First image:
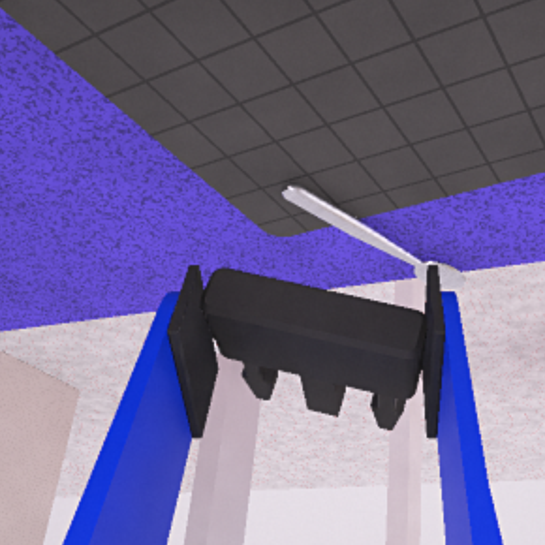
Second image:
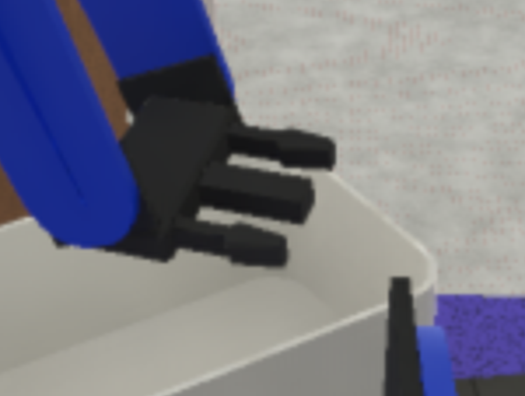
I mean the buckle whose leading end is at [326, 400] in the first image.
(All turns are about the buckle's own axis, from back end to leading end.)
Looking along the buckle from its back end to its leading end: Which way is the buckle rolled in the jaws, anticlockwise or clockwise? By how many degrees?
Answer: Clockwise, 14 degrees
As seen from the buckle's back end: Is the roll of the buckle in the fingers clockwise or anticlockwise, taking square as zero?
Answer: Clockwise
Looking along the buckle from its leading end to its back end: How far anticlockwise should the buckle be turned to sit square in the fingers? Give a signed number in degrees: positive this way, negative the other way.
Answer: -14
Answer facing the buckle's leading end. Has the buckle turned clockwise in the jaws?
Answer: No
